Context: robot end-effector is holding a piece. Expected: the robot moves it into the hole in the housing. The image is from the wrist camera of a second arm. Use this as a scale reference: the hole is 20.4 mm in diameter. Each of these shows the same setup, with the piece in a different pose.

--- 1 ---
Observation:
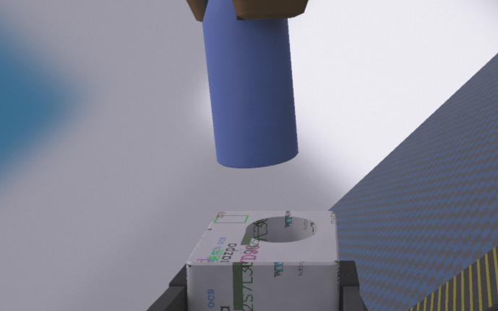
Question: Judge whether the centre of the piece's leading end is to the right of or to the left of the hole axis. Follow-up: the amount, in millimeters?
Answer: Left, 6.0 mm
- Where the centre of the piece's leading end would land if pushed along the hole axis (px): (259, 249)
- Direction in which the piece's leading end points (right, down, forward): [0.07, 0.99, 0.16]

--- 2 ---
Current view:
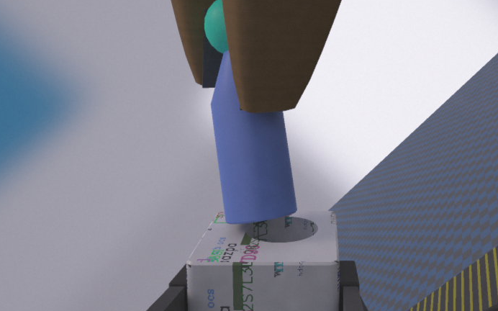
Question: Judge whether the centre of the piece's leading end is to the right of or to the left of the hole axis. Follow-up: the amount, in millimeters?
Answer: Left, 5.5 mm
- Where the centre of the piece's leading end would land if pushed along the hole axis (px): (262, 229)
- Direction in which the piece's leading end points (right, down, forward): [0.15, 0.98, -0.11]

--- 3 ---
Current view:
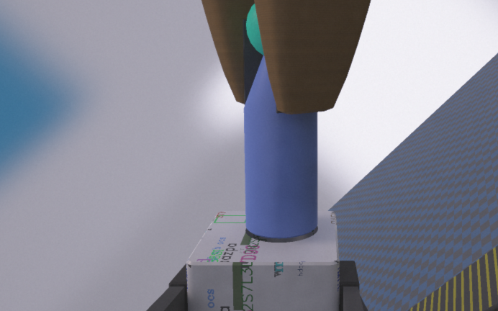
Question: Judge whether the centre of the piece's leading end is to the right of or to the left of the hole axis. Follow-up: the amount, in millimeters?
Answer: 0.0 mm
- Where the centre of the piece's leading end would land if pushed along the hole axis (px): (282, 228)
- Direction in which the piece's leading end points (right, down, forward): [0.00, 0.99, 0.11]

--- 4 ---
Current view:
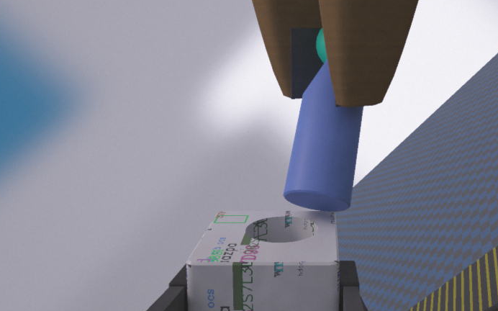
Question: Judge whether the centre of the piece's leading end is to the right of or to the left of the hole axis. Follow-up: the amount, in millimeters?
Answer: Right, 10.0 mm
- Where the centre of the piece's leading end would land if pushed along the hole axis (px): (316, 220)
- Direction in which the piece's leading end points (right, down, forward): [-0.15, 0.89, -0.43]

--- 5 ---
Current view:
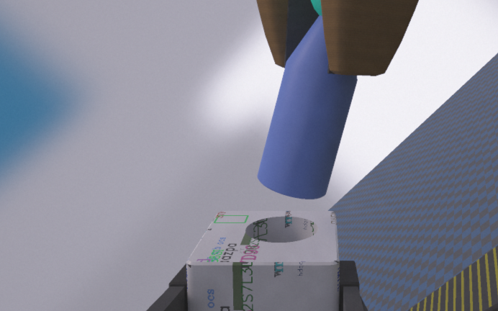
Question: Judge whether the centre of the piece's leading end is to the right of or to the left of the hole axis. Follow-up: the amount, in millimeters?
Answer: Right, 2.8 mm
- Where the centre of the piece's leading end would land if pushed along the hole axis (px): (291, 226)
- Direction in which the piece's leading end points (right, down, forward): [-0.26, 0.96, 0.14]

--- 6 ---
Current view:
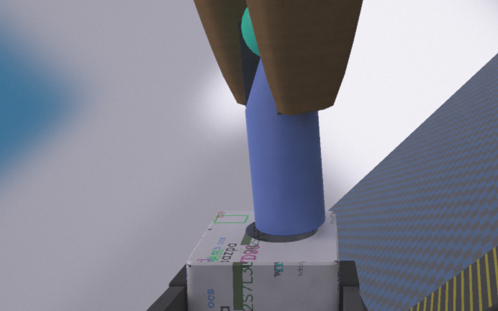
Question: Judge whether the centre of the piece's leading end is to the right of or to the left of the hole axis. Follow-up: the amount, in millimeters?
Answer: Right, 2.5 mm
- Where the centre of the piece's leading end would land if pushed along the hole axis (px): (290, 225)
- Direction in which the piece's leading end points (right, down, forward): [0.07, 0.99, 0.15]

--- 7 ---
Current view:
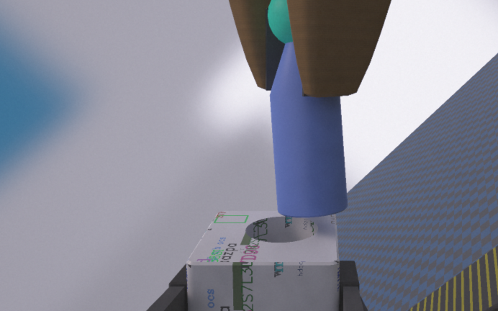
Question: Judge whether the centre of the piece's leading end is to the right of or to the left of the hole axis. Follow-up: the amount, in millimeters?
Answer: Right, 8.8 mm
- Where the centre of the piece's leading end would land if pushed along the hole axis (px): (312, 225)
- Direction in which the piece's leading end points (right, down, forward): [0.07, 1.00, 0.01]

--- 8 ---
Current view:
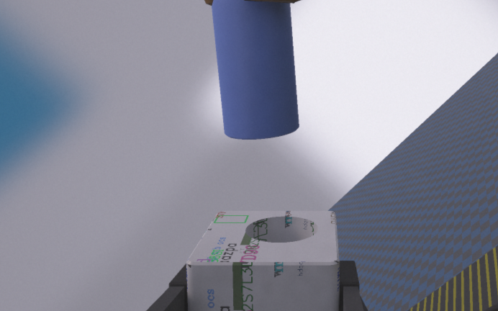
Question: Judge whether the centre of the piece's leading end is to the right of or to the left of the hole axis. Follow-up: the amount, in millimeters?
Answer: Left, 5.1 mm
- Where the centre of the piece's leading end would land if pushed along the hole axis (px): (263, 232)
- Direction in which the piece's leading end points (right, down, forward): [0.06, 0.98, 0.17]
